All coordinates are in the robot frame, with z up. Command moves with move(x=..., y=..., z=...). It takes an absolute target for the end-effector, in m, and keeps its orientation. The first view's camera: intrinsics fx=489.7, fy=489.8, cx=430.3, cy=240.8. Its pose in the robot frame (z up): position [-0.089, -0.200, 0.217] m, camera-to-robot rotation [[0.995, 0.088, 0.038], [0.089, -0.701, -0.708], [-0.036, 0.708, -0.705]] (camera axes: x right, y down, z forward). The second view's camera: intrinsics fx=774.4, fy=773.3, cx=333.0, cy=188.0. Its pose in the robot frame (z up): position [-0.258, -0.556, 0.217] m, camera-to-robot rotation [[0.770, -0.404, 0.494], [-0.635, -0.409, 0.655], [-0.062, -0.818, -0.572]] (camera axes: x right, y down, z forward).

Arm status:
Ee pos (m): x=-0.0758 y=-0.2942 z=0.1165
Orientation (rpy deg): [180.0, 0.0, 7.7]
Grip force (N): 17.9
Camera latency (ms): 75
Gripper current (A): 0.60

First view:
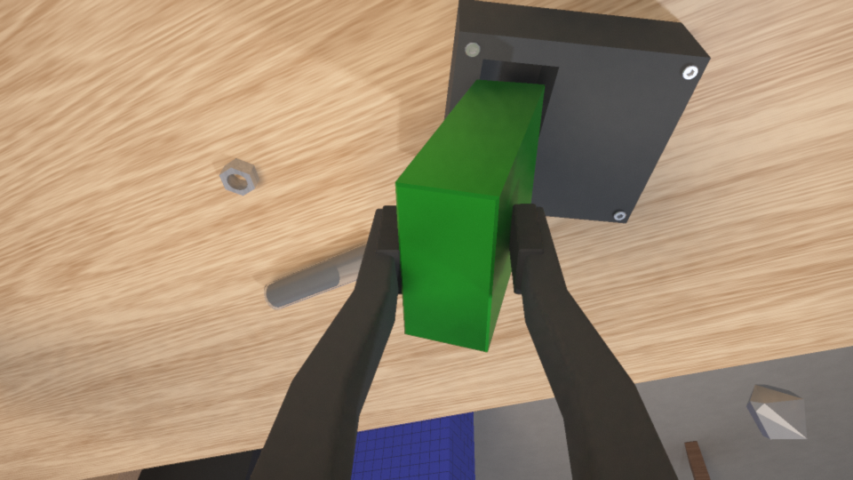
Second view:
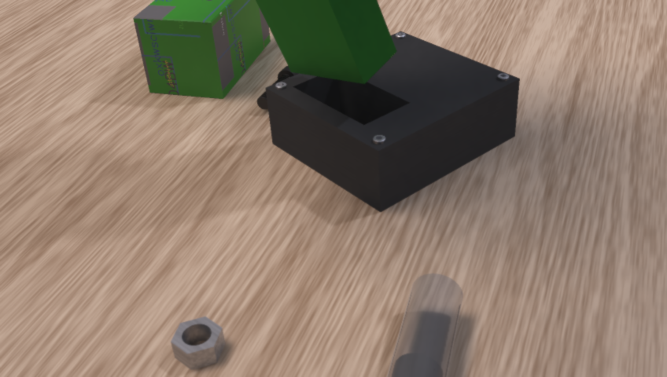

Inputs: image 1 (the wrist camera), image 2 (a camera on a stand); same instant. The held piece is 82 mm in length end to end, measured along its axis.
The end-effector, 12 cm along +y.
move(x=-0.0758, y=-0.1742, z=0.1165)
